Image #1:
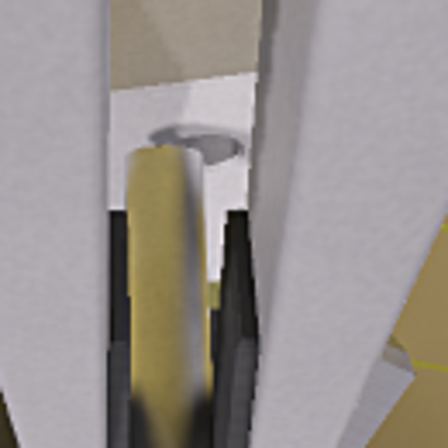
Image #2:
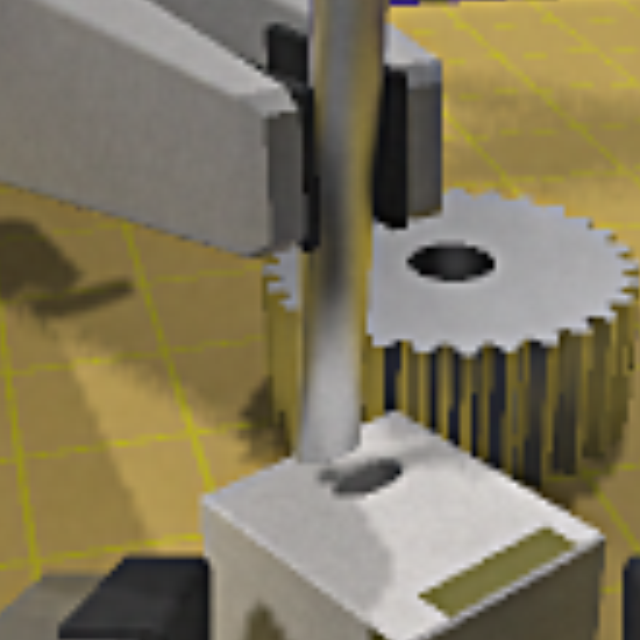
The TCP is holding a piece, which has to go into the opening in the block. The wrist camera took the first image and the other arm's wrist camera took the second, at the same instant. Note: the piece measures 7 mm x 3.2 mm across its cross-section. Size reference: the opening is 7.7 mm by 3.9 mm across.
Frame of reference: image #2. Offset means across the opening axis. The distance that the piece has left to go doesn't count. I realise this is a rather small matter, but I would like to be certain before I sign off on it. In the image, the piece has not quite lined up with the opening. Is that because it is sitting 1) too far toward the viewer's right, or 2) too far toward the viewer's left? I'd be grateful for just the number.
2

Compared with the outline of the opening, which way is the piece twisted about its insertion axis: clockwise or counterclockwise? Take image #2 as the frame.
It's twisted clockwise.

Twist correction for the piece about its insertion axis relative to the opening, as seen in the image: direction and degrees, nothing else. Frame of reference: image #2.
counterclockwise 9°

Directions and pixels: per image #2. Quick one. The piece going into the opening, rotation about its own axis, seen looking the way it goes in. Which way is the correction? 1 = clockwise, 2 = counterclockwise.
2

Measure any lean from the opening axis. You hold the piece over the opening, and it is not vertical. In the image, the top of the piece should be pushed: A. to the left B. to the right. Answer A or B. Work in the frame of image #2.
A

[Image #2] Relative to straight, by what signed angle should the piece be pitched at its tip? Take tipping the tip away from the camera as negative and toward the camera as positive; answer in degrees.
+5°
